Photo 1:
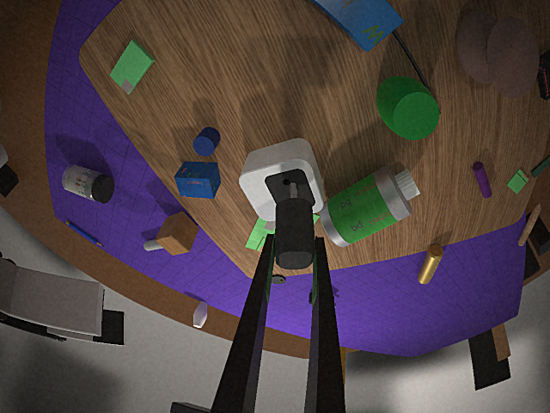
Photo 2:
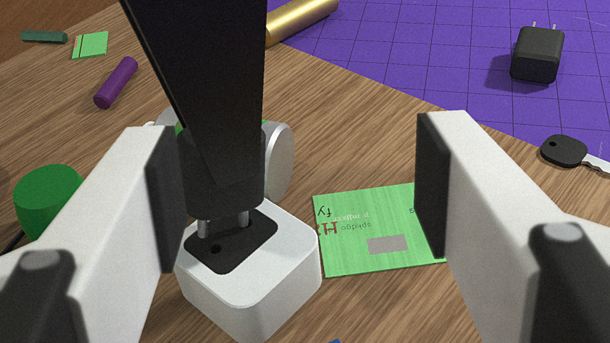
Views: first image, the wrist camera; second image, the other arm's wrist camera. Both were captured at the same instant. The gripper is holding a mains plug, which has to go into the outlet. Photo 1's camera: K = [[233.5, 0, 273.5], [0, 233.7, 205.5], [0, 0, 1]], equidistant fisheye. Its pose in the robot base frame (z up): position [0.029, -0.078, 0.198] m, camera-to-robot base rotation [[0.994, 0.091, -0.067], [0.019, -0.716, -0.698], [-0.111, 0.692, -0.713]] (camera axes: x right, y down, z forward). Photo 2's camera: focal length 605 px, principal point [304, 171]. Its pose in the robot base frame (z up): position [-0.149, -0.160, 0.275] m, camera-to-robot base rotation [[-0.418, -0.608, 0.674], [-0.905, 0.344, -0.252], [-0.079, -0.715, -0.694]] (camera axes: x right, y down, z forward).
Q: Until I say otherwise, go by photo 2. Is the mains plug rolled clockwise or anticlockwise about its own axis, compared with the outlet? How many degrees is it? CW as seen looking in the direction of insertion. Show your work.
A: Across its tip, its midline runs from [198, 237] to [247, 223]
Matched to the outlet, that would run from [203, 242] to [242, 218]
So it's rolled about 20° clockwise
=> clockwise, 20 degrees
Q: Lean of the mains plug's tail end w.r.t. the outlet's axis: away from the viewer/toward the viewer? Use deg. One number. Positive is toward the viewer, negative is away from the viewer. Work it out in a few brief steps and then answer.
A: If it were straight, the mains plug would be seen about 42° from end-on
It's seen about 50° from end-on
Its tail end leans 50 - 42 = 8° away from the viewer, so its tip points toward the viewer
=> -8
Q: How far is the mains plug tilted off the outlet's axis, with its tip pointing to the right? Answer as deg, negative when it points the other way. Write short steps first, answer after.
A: Tip at [223, 230]
20 mm back along its center line: [222, 194]
If it were straight, that would be at [215, 199]
The difference has a component of 8.6 px to the right
At about 2.39 px/mm, that's 8.6 / 2.39 = 3.6 mm
Its tail end leans asin(3.6 / 20) = 10° that way, so its tip points to the left
=> -10
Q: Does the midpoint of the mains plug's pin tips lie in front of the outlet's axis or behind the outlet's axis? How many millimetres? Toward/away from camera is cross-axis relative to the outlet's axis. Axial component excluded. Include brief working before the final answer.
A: Photo 2: tip at [223, 230], outlet at [231, 235]
Photo 1: tip at [292, 192], outlet at [290, 192]
Let g be the gap along the axis, d the offset away from photo 2's camera, and s the offset to the right in photo 2
s ≈ -2.6 mm
In photo 2 it looks 3.2 mm out along the axis: 0.66 g + 0.75 d + 0.01 s = 3.2
In photo 1 it looks 1.5 mm across the axis (right is positive): 0.99 d - 0.15 s = 1.5
Solving: g = 3.6 mm, d = 1.1 mm
=> behind, 1.1 mm
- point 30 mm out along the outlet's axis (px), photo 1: [288, 222]
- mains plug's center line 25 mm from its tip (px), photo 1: [293, 223]
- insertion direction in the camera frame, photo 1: [0.11, -0.69, 0.71]
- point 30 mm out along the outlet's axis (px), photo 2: [219, 189]
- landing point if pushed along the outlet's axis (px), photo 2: [224, 235]
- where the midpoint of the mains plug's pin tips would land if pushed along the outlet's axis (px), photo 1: [293, 189]
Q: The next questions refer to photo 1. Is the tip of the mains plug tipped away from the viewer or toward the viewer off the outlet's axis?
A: toward
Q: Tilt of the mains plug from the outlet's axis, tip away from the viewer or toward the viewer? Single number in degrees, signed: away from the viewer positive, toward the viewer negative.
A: -11
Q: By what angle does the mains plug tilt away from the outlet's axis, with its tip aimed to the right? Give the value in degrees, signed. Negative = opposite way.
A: -5
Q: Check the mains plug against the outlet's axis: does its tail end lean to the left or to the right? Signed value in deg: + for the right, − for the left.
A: +5
